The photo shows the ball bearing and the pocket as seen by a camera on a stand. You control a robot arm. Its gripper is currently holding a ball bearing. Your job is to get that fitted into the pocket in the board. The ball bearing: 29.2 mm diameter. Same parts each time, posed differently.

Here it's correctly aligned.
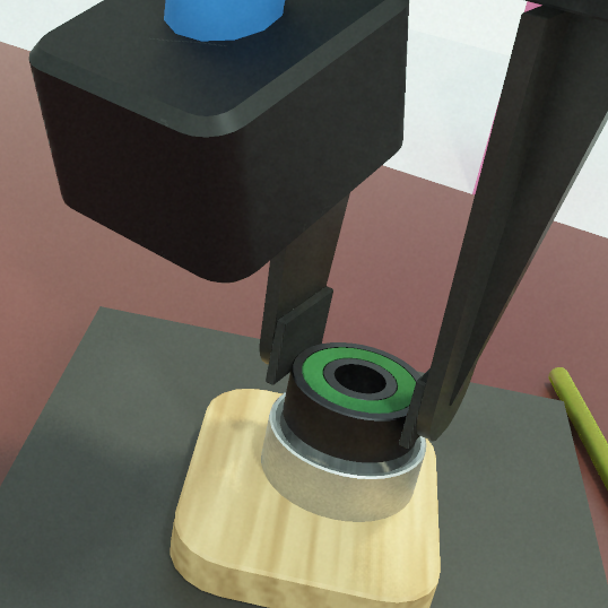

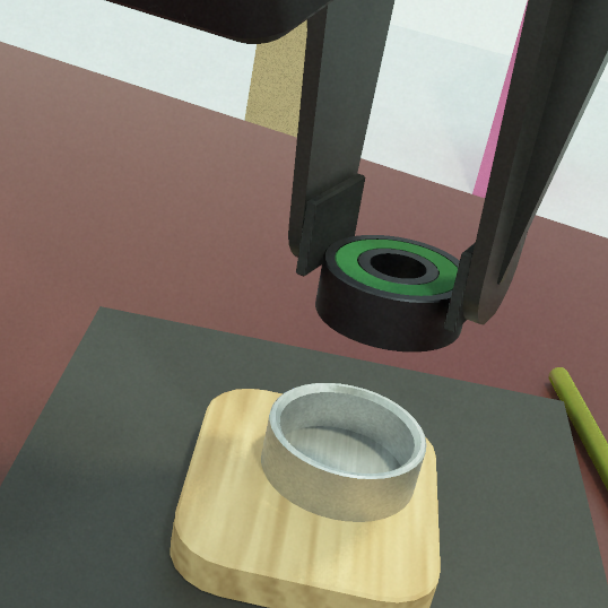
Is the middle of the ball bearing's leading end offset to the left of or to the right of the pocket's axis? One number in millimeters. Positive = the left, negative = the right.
-2.3

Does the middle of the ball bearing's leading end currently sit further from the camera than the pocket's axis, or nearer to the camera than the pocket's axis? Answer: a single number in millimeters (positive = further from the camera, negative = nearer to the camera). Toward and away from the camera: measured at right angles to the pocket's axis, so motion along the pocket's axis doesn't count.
-2.4

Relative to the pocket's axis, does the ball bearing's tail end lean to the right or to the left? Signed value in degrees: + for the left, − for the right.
+2
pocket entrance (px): (348, 426)
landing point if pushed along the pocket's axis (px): (357, 435)

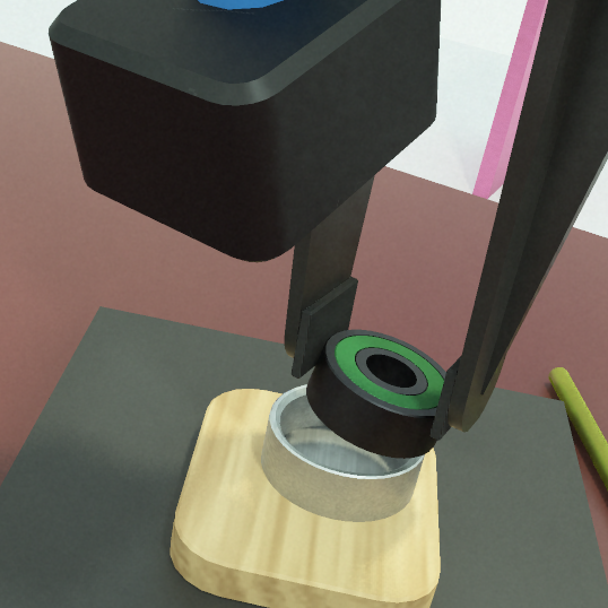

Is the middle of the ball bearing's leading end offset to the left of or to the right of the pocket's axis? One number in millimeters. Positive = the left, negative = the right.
-4.0

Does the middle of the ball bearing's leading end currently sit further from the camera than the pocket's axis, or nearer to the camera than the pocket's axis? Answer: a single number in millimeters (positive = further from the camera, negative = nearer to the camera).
-2.5

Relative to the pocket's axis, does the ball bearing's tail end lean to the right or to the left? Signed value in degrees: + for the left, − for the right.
-10
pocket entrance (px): (348, 426)
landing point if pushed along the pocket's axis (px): (364, 437)

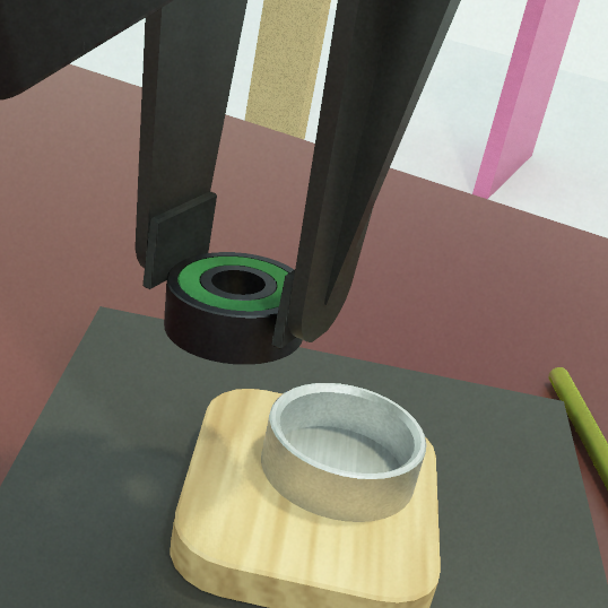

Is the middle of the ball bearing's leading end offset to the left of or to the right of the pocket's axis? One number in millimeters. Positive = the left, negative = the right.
+27.9

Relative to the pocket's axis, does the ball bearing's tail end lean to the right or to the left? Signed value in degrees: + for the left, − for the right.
+4
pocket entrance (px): (348, 426)
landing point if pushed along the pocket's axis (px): (221, 401)

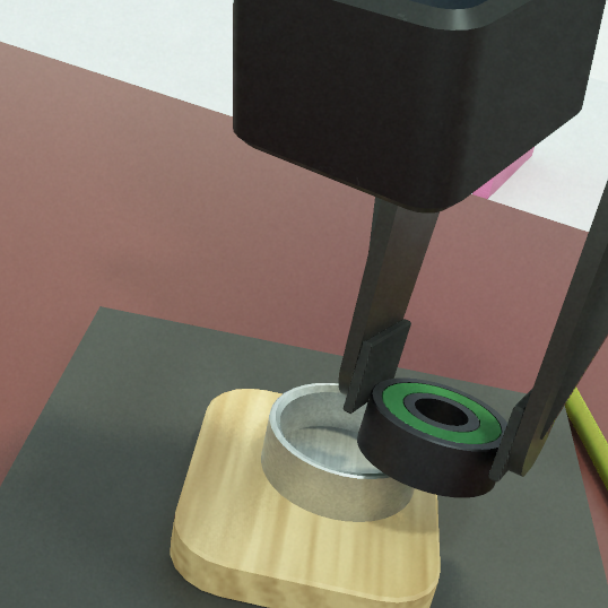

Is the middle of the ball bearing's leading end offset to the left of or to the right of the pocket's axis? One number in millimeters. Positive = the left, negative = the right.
-17.2

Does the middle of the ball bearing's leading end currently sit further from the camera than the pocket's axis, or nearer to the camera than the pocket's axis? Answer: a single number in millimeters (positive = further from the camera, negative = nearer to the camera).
-7.1

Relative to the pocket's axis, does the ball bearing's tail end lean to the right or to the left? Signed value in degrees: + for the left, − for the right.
-2
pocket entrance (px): (348, 426)
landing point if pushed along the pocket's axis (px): (422, 468)

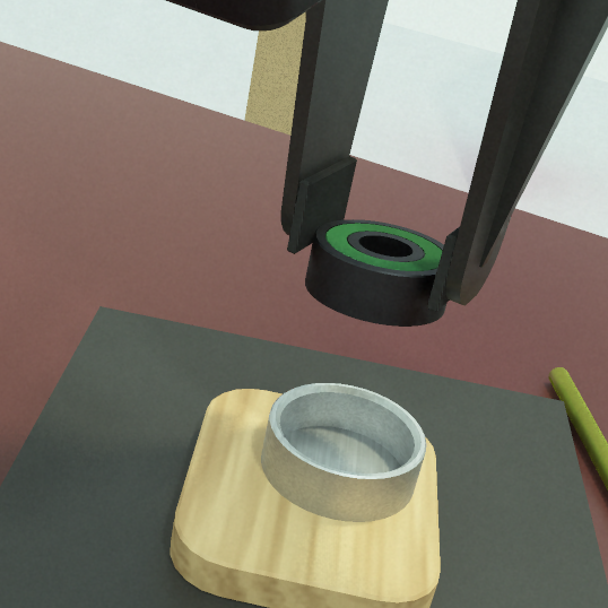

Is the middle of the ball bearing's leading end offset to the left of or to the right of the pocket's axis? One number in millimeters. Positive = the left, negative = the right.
+1.3

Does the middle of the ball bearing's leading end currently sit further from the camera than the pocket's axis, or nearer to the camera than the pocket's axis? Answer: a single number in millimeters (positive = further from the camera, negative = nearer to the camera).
+5.6

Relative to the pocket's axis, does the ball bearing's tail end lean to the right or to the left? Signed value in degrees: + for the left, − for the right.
+1
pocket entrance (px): (348, 426)
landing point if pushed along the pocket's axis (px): (345, 411)

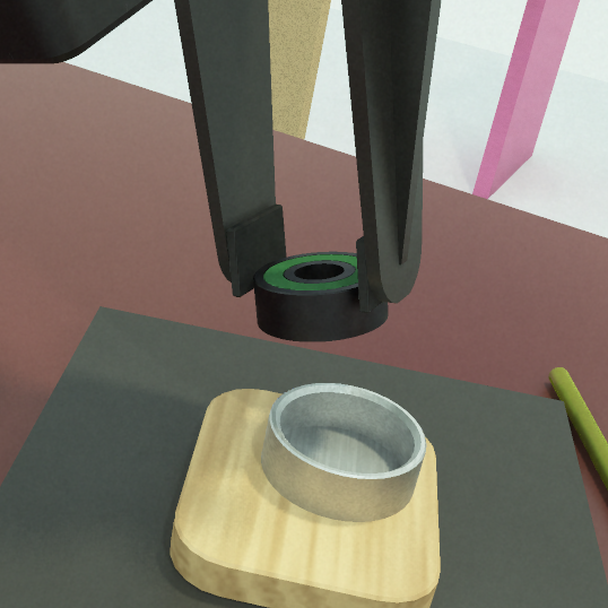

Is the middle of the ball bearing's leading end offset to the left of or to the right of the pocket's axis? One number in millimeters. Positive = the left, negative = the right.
+10.9

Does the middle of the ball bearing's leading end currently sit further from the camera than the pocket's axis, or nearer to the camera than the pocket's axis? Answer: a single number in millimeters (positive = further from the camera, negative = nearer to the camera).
+17.1

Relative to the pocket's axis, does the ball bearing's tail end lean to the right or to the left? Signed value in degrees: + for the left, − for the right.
+15
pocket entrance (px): (348, 426)
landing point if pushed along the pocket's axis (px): (309, 374)
